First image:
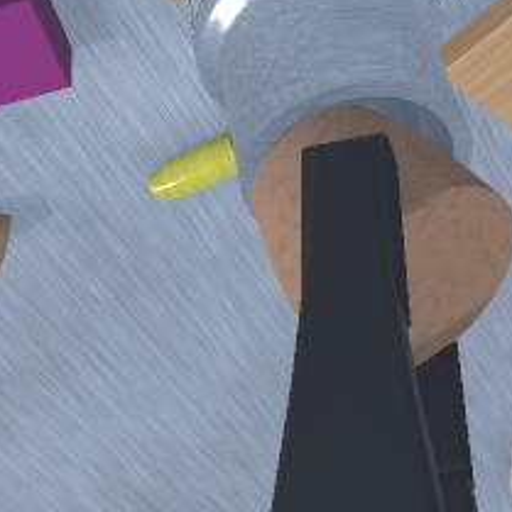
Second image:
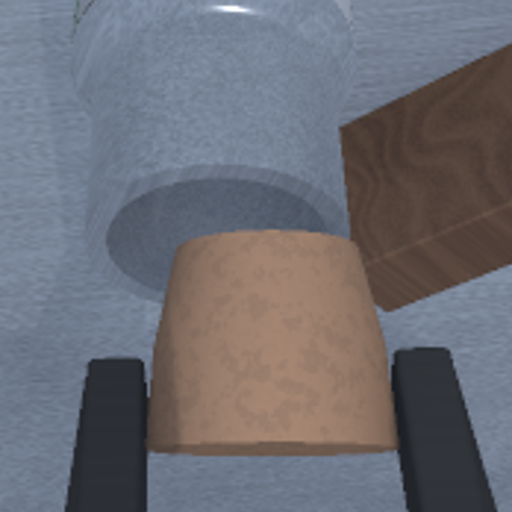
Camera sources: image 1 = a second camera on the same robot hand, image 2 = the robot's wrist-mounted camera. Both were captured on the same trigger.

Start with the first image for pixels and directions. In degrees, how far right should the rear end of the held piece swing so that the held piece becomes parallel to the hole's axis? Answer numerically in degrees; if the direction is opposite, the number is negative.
-20.5
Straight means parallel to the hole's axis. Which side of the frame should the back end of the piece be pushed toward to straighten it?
Left
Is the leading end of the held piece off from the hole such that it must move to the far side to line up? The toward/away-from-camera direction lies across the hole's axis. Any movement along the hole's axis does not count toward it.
Yes
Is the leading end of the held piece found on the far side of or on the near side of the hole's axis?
Near side
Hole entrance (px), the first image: [358, 169]
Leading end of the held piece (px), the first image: [323, 173]
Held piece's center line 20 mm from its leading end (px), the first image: [407, 269]
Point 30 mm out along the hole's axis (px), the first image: [411, 353]
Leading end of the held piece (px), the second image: [266, 250]
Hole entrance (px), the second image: [217, 242]
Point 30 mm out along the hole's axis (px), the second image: [222, 476]
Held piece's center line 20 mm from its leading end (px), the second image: [270, 423]
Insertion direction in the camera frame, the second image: [0.00, -0.74, 0.68]
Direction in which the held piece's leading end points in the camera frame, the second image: [0.00, -0.93, 0.38]
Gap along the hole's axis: 4.0 mm
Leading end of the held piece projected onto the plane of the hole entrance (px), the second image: [264, 222]
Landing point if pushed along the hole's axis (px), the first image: [318, 151]
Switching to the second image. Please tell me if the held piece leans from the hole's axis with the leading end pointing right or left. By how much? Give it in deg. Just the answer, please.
Right, 1.1 degrees
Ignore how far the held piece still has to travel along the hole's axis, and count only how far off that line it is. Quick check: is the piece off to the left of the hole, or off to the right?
It's off to the right.
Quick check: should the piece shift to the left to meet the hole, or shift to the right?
It should shift to the left.
